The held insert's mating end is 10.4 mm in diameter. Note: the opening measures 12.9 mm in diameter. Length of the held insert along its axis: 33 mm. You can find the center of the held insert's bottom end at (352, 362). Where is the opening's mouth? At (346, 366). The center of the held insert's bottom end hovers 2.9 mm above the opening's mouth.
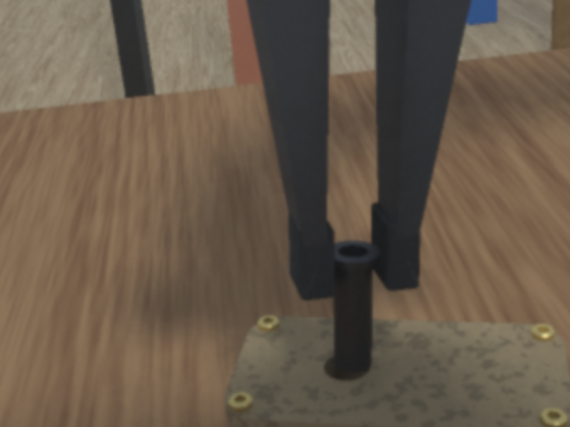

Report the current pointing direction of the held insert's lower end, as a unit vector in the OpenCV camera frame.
[0.03, 0.94, 0.33]
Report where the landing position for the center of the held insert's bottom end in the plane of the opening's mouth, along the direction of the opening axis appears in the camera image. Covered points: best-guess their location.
(353, 371)
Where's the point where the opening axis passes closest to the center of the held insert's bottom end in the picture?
(346, 357)
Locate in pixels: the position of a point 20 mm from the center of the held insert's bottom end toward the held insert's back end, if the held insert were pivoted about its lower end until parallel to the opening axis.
(348, 299)
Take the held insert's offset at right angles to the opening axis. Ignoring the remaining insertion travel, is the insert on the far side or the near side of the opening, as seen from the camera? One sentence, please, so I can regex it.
It is on the near side.
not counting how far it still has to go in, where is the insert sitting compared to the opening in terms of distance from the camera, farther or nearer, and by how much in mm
nearer, 2.4 mm
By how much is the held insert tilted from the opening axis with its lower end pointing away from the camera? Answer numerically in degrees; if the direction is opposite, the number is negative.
-4
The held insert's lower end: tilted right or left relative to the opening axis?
Left
